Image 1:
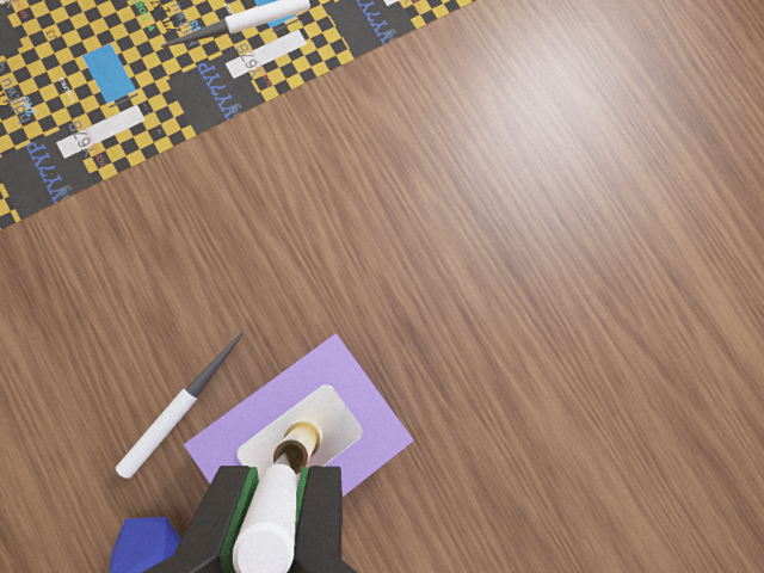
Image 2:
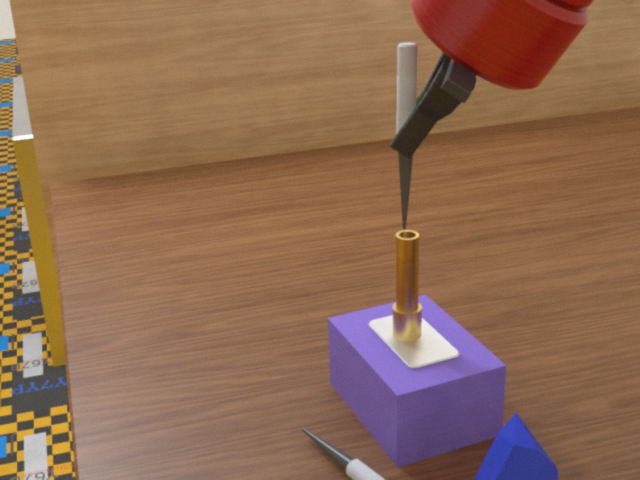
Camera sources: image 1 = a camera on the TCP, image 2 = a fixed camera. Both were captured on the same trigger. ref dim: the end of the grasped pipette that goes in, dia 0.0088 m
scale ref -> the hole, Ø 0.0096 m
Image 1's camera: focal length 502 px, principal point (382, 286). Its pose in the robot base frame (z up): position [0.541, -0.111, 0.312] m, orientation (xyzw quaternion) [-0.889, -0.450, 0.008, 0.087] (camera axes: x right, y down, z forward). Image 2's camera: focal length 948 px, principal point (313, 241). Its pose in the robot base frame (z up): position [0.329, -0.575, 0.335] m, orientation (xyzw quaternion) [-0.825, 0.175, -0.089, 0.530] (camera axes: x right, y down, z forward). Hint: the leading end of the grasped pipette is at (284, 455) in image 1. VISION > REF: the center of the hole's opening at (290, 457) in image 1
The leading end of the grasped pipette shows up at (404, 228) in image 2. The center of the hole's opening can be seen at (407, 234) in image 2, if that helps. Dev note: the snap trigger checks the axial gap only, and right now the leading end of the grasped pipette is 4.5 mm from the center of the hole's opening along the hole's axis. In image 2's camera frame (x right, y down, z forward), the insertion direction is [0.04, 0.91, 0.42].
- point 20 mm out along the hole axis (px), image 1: (283, 467)
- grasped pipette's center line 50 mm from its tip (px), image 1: (277, 486)
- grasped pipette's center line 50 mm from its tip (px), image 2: (405, 140)
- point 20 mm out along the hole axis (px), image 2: (407, 201)
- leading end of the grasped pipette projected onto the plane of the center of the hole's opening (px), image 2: (404, 236)
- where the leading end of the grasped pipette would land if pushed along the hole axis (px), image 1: (285, 453)

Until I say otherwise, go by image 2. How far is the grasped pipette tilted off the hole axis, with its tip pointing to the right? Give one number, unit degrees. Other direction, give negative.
-0.8

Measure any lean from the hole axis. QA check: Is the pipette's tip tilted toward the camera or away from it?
The tip is tilted 5.1° toward the camera.

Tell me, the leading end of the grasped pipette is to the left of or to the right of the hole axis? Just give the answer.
left

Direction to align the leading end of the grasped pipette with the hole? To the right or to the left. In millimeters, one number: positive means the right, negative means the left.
1.7

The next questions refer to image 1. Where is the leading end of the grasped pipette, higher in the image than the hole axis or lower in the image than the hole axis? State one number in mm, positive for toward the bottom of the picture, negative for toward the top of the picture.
-1.4
